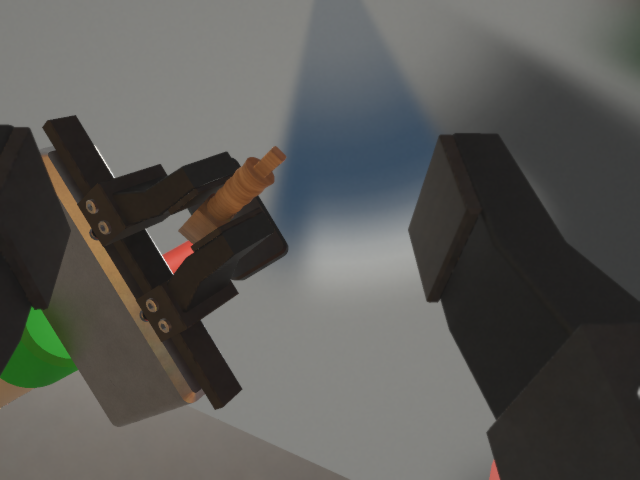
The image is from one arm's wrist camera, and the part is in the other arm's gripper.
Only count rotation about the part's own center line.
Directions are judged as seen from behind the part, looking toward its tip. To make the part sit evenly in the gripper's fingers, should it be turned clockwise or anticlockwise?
anticlockwise

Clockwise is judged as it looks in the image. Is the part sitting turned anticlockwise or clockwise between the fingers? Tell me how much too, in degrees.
18° anticlockwise
